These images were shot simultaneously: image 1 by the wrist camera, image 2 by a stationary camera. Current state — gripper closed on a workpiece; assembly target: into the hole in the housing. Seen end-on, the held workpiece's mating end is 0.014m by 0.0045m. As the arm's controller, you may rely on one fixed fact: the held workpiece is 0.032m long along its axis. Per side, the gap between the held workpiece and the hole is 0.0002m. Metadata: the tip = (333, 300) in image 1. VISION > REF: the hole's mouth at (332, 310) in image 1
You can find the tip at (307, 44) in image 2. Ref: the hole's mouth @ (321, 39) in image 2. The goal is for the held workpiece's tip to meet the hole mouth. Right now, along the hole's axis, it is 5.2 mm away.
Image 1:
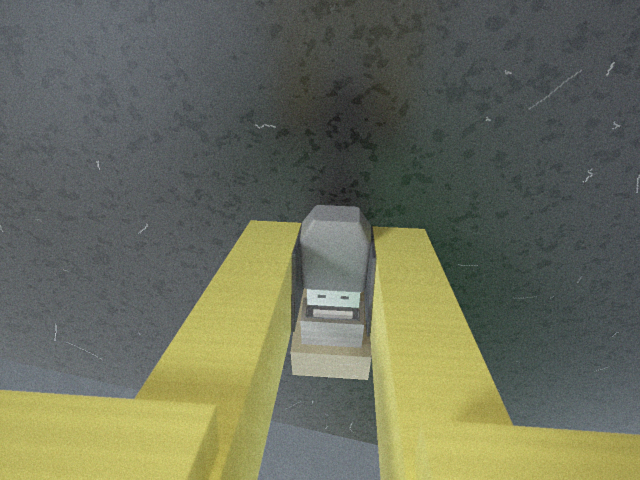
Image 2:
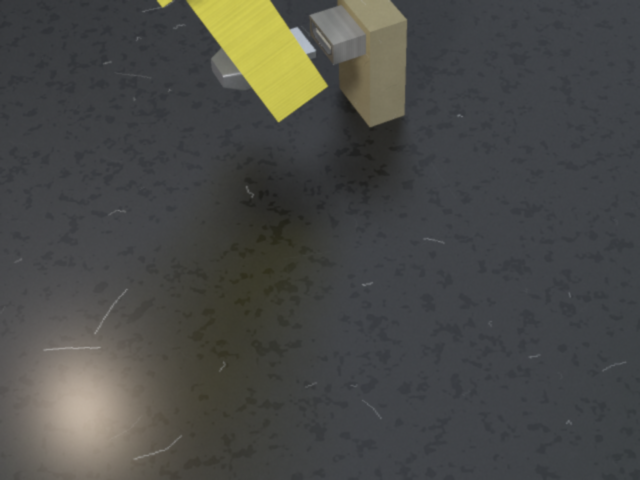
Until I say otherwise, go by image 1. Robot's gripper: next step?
It's lined up and straight, so guide it straight in.
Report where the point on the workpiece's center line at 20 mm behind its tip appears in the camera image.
(335, 250)
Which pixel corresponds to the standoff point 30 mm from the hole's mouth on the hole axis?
(335, 236)
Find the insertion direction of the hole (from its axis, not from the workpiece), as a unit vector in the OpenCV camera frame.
[0.00, 0.70, 0.71]
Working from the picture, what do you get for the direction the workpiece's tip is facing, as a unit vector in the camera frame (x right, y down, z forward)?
[0.00, 0.70, 0.71]
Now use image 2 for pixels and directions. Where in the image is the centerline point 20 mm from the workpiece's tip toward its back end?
(251, 62)
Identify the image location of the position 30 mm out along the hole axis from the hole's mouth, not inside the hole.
(238, 67)
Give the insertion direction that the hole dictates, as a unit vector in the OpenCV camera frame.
[0.90, -0.34, 0.28]
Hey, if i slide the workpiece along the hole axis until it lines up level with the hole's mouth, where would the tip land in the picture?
(321, 39)
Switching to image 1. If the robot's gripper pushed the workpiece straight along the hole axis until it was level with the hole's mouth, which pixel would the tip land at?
(333, 311)
